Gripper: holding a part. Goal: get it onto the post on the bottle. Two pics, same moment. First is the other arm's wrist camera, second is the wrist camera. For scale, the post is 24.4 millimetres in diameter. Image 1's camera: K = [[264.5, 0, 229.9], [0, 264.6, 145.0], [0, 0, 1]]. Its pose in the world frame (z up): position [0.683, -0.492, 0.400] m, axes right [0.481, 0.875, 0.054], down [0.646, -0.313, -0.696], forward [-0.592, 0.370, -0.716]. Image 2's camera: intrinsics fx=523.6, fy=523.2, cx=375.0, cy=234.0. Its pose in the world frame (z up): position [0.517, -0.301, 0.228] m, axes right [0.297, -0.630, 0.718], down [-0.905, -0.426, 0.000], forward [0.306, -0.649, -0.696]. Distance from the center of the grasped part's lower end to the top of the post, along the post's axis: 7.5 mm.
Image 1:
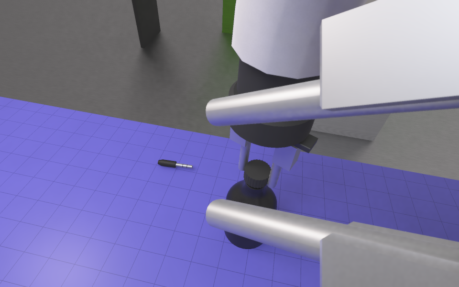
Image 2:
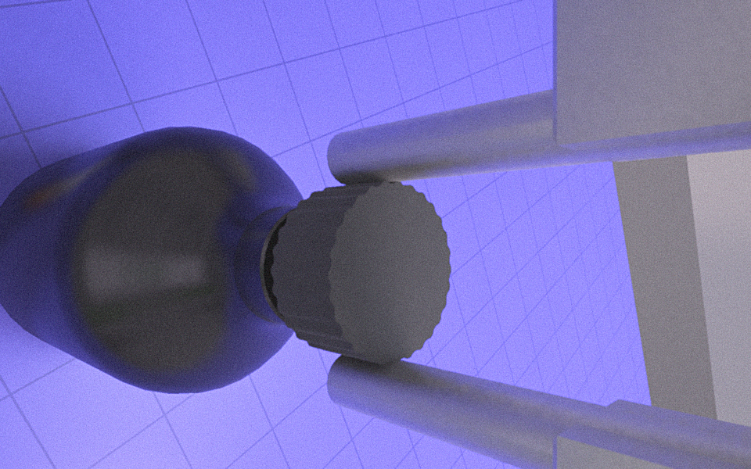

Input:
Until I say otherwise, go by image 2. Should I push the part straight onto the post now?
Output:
Yes. It's lined up and straight, so push it straight on.
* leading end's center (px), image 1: (256, 177)
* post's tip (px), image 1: (255, 181)
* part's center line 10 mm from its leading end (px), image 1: (257, 171)
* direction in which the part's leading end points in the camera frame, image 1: [-0.05, 0.70, 0.72]
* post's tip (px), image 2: (314, 266)
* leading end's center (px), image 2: (339, 268)
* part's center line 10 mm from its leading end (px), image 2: (378, 270)
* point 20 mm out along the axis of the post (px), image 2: (388, 271)
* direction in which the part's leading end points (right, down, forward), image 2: [-0.72, 0.00, 0.70]
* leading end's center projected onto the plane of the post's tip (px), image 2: (314, 266)
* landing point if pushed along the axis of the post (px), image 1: (255, 181)
